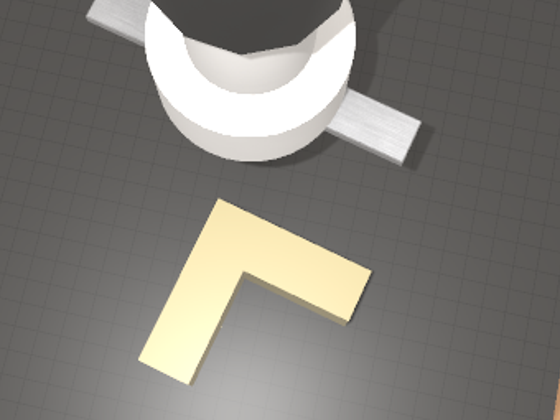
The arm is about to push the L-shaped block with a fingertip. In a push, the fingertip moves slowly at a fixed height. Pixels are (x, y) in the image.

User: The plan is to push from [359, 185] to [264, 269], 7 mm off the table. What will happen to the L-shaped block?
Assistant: It slides along with almost no turn.
